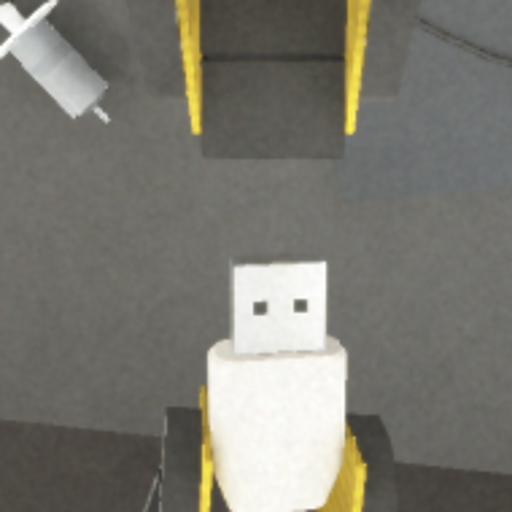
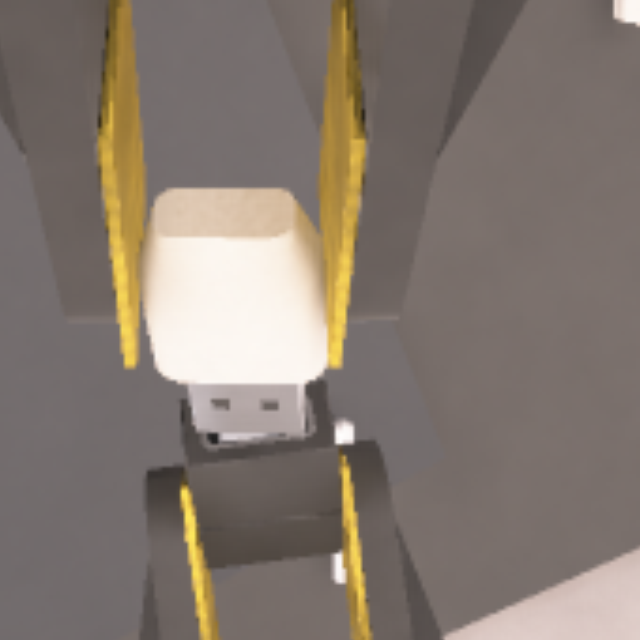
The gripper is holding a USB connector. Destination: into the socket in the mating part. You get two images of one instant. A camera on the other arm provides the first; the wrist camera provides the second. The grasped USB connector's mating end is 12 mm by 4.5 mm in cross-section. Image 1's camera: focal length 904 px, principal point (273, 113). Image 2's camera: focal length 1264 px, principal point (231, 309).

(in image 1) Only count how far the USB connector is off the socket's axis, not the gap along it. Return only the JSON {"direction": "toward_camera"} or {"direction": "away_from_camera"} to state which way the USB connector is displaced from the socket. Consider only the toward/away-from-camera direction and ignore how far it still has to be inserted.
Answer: {"direction": "toward_camera"}
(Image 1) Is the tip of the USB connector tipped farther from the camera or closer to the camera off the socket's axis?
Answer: Farther
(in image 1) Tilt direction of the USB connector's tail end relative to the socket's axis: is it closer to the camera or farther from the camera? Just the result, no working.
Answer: Closer
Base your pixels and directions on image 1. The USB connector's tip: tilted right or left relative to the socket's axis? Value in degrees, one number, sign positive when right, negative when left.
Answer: 0
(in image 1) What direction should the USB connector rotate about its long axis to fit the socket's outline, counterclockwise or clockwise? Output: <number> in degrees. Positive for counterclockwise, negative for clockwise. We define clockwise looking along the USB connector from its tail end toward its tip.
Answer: 11
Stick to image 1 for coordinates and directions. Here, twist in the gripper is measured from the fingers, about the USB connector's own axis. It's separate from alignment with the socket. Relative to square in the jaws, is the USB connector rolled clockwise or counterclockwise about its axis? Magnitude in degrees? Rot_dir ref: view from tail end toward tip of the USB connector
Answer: Clockwise, 5°
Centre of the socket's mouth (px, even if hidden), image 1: (273, 148)
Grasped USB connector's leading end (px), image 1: (277, 258)
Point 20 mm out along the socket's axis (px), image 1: (273, 287)
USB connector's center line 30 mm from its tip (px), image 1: (276, 476)
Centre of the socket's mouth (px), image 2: (257, 422)
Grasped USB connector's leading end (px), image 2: (250, 417)
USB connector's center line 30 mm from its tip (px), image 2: (227, 236)
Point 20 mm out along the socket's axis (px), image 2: (242, 312)
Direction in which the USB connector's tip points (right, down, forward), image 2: [0.09, 0.62, 0.78]
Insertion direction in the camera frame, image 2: [0.10, 0.68, 0.73]
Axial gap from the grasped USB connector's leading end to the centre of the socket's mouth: 12.4 mm
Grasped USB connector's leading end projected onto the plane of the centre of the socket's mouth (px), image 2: (259, 481)
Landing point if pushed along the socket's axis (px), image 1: (278, 165)
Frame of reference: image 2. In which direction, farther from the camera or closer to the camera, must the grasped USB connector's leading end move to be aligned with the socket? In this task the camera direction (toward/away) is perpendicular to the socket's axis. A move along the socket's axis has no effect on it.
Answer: Farther
